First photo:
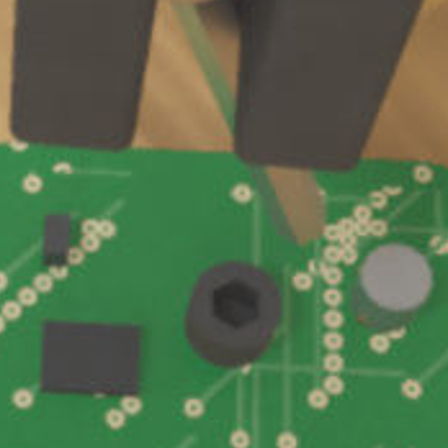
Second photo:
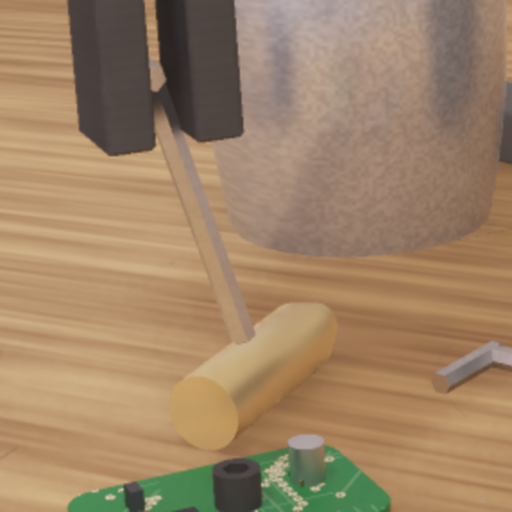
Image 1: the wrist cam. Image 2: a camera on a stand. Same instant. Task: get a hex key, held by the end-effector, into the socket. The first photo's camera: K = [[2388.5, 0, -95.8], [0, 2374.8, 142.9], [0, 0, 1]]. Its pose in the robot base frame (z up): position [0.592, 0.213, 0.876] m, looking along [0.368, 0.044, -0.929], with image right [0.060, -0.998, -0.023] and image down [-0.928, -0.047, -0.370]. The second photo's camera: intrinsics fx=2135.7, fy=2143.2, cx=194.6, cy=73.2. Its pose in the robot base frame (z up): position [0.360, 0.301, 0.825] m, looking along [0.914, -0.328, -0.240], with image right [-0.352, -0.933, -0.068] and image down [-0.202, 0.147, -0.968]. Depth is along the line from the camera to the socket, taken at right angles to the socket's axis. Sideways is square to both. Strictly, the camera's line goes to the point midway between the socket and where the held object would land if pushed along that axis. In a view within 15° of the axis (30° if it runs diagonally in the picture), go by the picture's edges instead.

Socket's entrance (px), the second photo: (236, 468)
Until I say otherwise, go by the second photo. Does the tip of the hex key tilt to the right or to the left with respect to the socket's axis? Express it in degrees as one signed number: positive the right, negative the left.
14.7
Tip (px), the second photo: (243, 338)
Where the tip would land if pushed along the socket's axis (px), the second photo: (252, 465)
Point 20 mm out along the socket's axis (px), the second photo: (228, 350)
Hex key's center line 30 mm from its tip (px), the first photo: (234, 64)
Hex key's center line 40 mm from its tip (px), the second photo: (161, 111)
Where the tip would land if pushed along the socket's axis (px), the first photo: (268, 307)
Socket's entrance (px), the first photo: (236, 304)
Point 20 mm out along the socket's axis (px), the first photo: (263, 224)
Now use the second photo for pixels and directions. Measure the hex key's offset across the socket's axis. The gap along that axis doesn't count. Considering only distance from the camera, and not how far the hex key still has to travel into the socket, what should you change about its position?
Move it closer to the camera
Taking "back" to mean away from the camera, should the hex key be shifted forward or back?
forward
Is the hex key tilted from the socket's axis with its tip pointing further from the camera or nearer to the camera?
Further
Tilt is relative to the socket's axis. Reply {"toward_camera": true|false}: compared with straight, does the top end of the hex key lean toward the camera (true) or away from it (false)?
{"toward_camera": true}
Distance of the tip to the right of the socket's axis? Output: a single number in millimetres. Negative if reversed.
3
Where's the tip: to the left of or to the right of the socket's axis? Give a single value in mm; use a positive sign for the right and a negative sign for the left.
3
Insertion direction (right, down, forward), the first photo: [0.02, 0.37, 0.93]
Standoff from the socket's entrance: 21 mm
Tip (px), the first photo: (301, 221)
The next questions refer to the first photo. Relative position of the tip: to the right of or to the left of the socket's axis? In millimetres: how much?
Right, 3 mm
